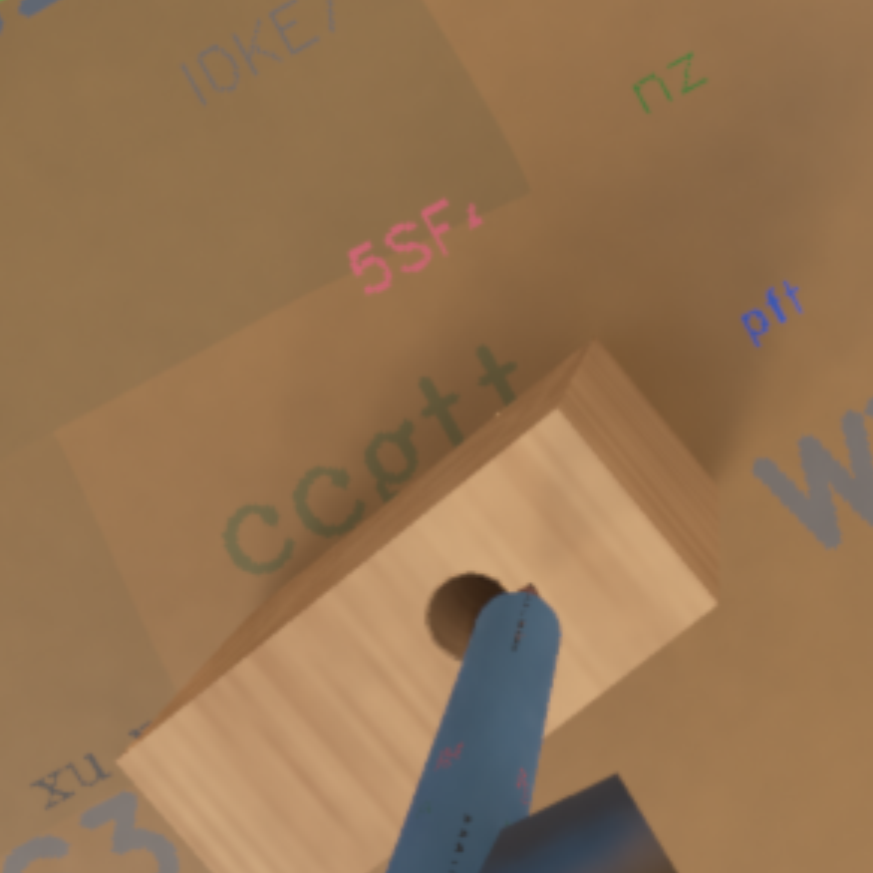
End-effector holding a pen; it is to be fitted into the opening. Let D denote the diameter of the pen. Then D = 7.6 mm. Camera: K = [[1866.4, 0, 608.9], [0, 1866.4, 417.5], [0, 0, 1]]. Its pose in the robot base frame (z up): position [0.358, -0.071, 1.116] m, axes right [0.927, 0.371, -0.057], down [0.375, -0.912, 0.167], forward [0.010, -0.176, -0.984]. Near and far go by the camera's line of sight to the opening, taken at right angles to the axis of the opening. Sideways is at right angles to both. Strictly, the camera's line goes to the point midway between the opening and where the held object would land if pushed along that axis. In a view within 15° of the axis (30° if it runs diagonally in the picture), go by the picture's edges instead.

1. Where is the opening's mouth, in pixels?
[472, 617]
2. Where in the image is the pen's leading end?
[530, 587]
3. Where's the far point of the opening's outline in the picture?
[455, 657]
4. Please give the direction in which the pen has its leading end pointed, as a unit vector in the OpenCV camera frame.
[0.02, -0.15, 0.99]
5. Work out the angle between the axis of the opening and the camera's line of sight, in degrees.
17
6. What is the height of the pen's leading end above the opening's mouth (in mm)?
2.2
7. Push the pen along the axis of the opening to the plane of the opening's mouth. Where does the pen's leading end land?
[533, 581]
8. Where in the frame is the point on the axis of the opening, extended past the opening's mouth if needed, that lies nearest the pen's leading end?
[469, 623]
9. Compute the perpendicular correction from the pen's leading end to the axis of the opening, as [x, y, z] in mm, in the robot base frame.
[-4.2, -5.7, 0.0]
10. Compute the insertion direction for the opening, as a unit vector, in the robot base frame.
[0.00, 0.00, -1.00]
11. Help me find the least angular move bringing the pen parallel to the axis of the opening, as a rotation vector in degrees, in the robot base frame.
[2, -1, 0]
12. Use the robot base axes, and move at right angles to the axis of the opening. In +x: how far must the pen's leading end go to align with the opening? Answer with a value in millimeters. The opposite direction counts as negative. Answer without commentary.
-4.2
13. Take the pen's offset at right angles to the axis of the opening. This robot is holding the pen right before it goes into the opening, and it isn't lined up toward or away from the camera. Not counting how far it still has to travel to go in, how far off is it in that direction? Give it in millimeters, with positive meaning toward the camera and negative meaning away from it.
+5.8 mm
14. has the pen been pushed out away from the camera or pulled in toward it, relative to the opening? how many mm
pulled in toward the camera, 5.8 mm
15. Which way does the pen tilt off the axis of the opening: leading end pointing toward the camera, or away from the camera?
Away
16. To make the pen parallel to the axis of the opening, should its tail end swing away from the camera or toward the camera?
Away
